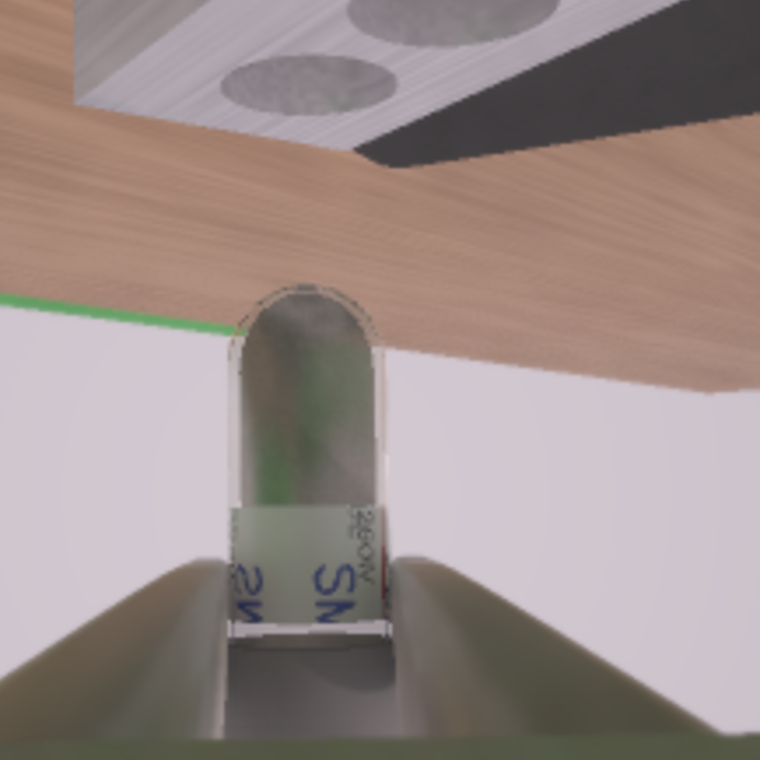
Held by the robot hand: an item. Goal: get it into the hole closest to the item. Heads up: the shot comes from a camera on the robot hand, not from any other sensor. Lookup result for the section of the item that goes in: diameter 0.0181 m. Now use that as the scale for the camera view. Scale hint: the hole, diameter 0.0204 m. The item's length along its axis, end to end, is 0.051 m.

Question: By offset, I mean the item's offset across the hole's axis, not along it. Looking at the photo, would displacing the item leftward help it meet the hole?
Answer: No

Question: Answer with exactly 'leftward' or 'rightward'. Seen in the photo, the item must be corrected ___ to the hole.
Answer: rightward

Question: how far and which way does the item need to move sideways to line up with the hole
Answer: 0.7 mm right
